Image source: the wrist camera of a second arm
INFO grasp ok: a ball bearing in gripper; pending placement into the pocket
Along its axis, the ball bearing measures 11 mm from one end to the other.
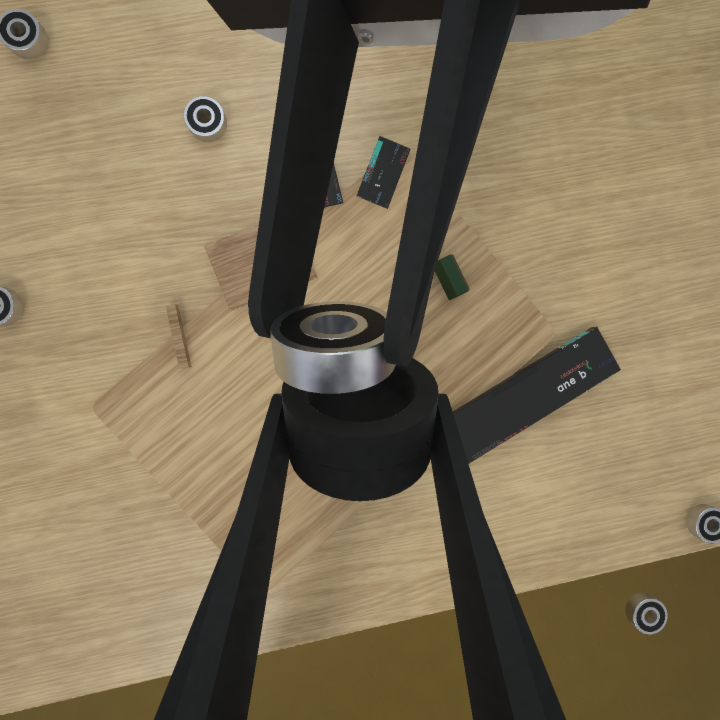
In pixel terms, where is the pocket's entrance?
(360, 384)

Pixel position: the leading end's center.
(335, 360)

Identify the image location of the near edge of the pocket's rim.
(362, 420)

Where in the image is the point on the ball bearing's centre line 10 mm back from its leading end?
(333, 327)

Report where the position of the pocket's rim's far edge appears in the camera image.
(358, 356)

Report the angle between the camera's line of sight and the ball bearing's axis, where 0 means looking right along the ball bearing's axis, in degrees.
61

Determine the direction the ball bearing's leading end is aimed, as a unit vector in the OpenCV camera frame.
[0.01, 0.87, 0.48]

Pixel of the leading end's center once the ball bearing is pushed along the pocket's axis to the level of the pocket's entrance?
(336, 397)

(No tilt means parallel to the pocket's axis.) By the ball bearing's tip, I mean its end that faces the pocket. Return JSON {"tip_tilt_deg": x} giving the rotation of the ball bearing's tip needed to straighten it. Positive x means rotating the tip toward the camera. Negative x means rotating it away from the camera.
{"tip_tilt_deg": -3}

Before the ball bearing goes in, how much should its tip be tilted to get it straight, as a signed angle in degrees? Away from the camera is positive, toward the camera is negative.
+3°

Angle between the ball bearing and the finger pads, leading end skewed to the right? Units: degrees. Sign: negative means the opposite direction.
2

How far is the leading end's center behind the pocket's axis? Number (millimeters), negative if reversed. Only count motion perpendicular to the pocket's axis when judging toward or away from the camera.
-6.3

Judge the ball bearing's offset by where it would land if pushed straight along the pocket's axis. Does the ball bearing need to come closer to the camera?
No.
